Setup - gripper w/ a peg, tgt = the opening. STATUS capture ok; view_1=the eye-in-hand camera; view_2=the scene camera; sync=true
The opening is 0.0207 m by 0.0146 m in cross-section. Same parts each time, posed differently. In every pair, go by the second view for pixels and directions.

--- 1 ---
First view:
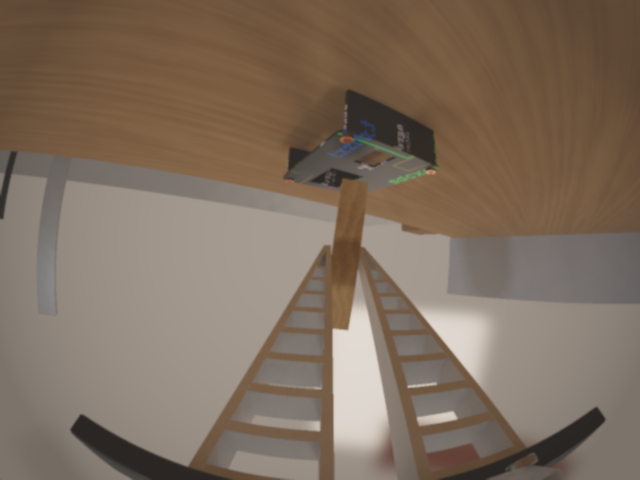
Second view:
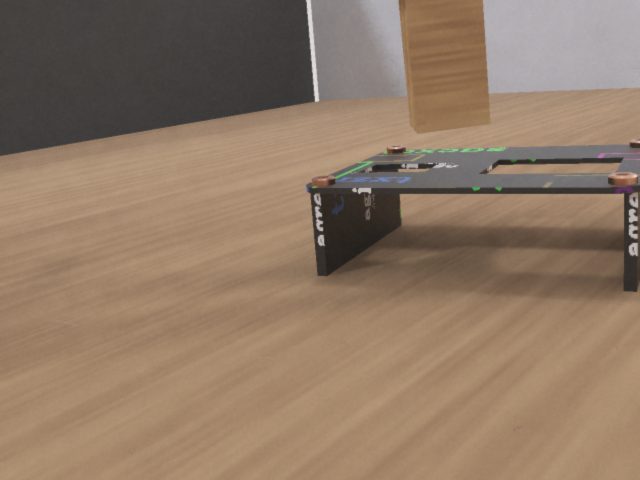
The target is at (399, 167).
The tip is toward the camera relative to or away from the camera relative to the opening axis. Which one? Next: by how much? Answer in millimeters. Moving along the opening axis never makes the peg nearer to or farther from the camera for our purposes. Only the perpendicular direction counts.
toward, 7.7 mm

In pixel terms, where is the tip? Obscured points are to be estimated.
(449, 124)

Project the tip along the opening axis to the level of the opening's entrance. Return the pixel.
(451, 168)

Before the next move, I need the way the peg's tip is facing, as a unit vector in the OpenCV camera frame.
[0.13, 0.94, 0.31]

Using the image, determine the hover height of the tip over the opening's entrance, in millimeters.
12.7 mm

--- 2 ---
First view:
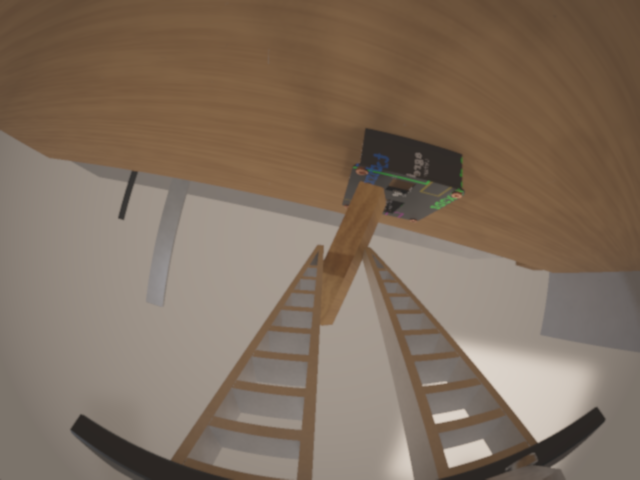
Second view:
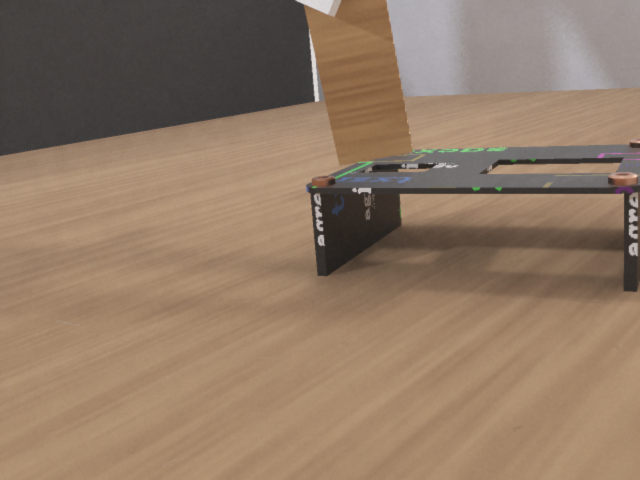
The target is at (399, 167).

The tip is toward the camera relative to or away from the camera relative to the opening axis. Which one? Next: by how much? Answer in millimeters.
toward, 14.8 mm

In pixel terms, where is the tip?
(375, 150)

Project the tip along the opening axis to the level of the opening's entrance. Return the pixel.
(377, 177)

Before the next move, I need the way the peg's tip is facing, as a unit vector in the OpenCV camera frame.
[0.21, 0.88, 0.42]

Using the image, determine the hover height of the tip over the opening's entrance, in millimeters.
7.8 mm

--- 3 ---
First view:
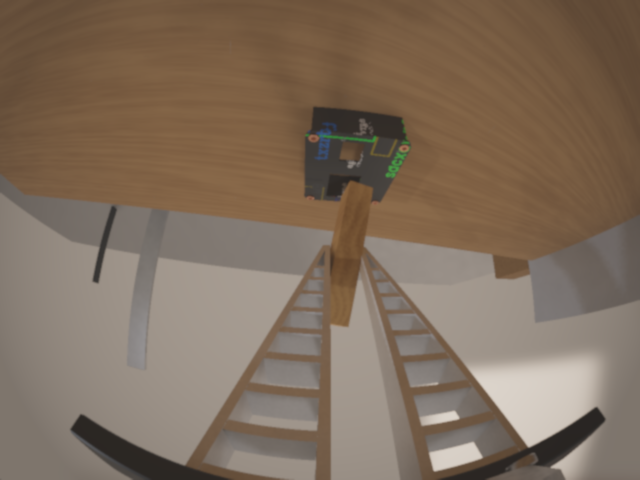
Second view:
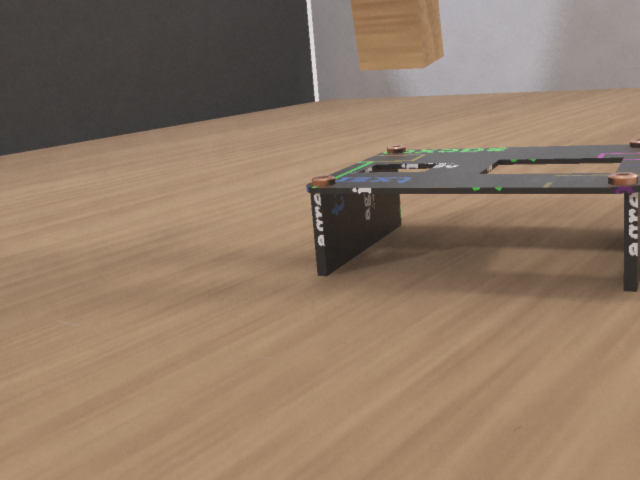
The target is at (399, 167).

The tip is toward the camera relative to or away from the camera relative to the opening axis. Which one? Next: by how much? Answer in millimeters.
away, 1.8 mm

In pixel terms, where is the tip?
(402, 63)

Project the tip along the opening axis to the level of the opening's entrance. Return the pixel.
(408, 166)

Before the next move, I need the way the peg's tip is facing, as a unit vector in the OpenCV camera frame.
[0.16, 0.91, 0.39]

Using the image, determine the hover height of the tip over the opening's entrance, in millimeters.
30.6 mm
